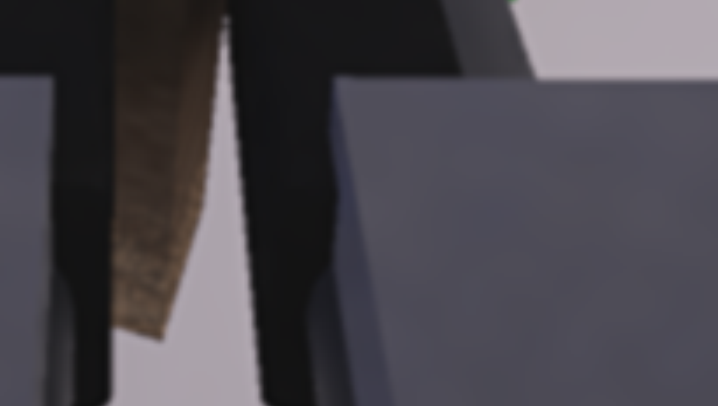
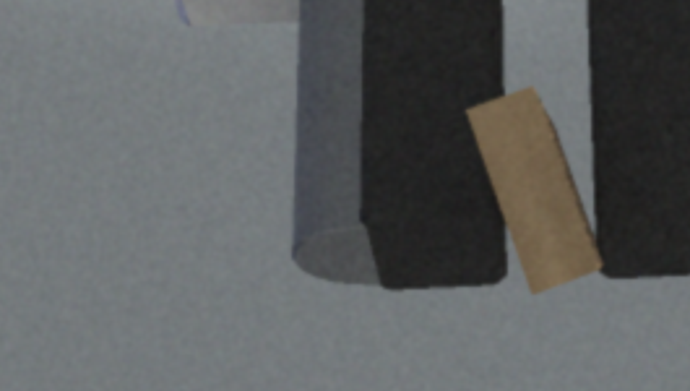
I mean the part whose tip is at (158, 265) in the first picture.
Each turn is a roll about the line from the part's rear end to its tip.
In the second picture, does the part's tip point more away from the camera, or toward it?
Toward
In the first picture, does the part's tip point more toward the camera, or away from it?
Away
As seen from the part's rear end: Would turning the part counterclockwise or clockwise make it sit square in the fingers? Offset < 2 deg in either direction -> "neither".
Counterclockwise
